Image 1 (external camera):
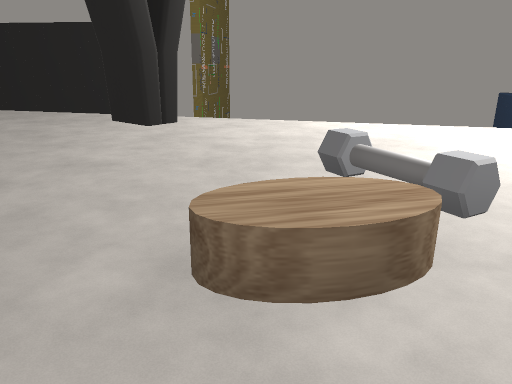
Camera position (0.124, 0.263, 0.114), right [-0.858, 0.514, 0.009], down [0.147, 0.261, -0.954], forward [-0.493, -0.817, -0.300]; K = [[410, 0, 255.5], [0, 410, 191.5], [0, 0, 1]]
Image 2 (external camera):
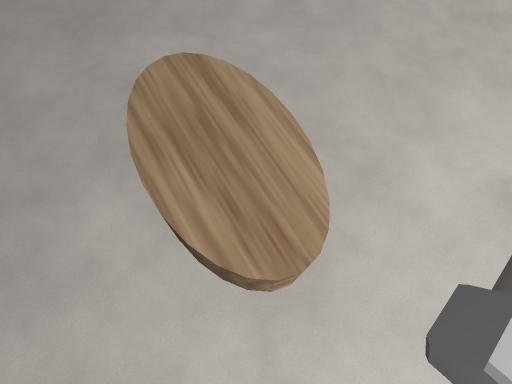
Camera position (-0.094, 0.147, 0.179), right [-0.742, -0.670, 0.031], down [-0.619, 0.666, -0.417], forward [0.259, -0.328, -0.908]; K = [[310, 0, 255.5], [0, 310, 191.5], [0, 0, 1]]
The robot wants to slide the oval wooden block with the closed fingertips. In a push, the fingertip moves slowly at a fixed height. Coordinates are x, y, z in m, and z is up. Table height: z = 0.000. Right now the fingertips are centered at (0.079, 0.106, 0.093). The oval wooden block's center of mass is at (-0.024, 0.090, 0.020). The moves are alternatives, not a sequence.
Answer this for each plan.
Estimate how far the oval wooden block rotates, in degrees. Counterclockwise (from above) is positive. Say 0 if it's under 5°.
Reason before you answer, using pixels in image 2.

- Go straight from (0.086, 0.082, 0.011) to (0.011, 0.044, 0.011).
Center of mass: (224, 166)
Path: (123, 73) to (235, 99)
Looking along the push, its line passes 0.057 m left of the center of mass.
Pushing on the left turns it clockwise.
Answer: -26

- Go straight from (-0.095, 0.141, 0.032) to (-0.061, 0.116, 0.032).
Center of mass: (224, 166)
Path: (257, 323) to (239, 234)
The line of the push goes through the center of mass.
That leaves almost no lever to turn it.
Answer: 0

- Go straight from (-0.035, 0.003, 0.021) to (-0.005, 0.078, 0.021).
Center of mass: (224, 166)
Path: (327, 91) to (215, 134)
Looking along the push, its line passes 0.022 m right of the center of mass.
Pushing on the right turns it counterclockwise.
Answer: 28
